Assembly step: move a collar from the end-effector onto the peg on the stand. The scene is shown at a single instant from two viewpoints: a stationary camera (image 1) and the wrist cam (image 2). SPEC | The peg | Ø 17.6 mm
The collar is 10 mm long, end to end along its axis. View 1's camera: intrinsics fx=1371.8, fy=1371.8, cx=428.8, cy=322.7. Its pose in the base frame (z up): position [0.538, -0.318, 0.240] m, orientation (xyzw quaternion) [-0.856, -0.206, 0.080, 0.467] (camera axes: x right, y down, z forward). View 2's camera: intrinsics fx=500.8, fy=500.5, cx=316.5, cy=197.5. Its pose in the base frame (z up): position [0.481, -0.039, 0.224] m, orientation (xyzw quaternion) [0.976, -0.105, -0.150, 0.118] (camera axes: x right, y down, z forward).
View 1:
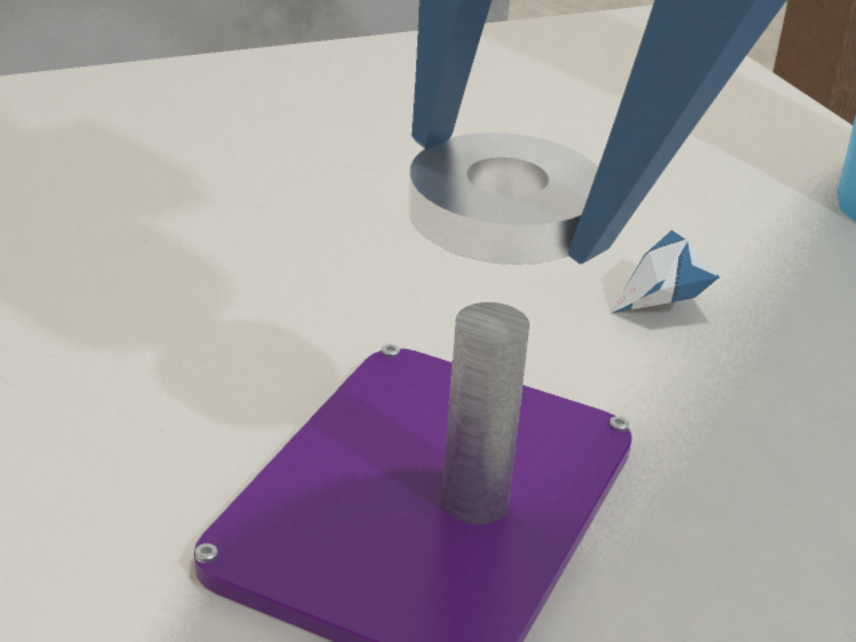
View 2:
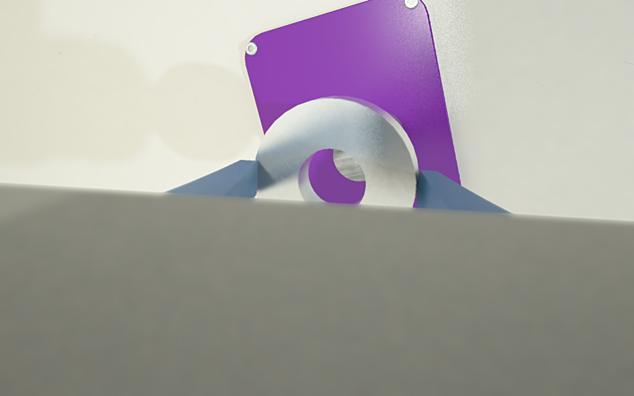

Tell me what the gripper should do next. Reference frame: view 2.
It's lined up and straight, so push it straight on.
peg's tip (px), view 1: [492, 322]
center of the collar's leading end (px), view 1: [504, 214]
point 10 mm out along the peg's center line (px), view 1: [496, 286]
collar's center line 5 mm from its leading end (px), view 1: [505, 195]
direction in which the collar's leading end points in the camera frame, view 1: [-0.06, 0.83, 0.55]
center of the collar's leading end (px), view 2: [339, 174]
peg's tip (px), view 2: [358, 155]
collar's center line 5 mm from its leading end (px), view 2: [335, 178]
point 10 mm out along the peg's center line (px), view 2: [352, 161]
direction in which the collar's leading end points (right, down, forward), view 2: [0.26, -0.26, 0.93]
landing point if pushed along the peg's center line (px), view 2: [359, 155]
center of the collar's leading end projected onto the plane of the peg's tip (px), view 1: [493, 322]
